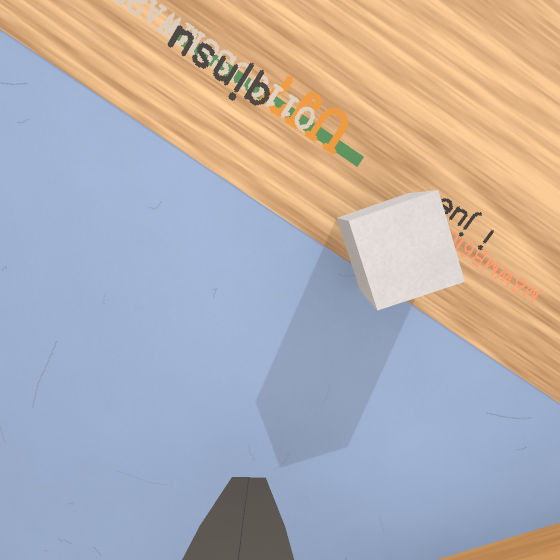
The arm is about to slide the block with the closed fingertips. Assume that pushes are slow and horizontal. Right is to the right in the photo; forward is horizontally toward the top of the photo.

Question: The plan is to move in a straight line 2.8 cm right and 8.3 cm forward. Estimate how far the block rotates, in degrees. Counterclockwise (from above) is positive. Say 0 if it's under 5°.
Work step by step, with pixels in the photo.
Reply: The push goes from [250, 491] to [360, 182].
In the photo, it goes mostly up.
The center of mass is at [394, 246].
The push's line passes left of the center of mass.
Pushing up, left of the center of mass, turns it clockwise.
Answer: -21

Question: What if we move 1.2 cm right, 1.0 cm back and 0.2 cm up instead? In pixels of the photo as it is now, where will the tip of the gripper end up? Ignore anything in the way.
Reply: [293, 529]

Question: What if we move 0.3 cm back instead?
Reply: [250, 500]
